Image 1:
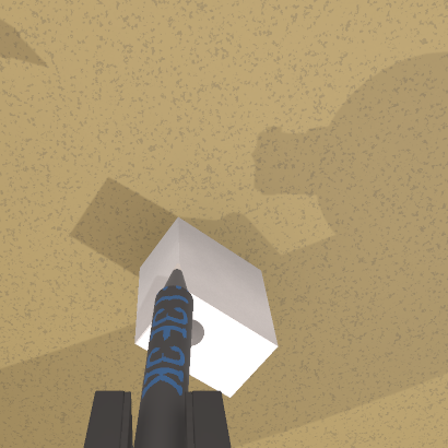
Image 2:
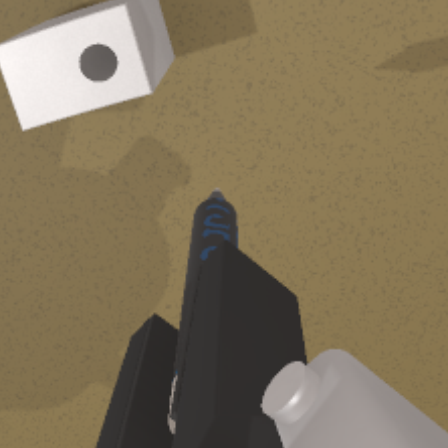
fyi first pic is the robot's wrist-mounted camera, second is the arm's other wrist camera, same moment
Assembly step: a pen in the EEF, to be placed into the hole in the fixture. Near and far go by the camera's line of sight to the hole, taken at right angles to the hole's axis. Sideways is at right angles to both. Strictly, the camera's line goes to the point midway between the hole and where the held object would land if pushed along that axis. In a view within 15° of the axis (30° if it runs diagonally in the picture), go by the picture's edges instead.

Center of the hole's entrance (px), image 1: (188, 332)
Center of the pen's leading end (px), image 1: (178, 265)
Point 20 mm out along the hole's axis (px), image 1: (189, 367)
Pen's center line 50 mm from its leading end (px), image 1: (166, 374)
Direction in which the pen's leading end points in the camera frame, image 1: [0.06, -0.56, 0.82]
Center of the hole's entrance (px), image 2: (98, 63)
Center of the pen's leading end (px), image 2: (217, 189)
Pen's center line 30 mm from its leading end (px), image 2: (214, 236)
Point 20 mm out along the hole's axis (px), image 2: (81, 78)
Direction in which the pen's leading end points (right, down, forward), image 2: [-0.04, -0.49, 0.87]
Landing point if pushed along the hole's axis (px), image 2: (223, 146)
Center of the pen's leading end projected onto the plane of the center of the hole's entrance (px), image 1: (176, 213)
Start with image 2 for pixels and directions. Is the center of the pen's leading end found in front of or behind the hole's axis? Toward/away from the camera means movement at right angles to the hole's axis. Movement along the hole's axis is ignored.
Behind
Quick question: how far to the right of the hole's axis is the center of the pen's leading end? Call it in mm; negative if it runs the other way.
+43
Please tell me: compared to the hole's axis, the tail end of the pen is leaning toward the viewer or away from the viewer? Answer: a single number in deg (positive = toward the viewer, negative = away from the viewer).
+3
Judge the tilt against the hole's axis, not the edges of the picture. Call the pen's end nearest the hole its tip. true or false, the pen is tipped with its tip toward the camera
false
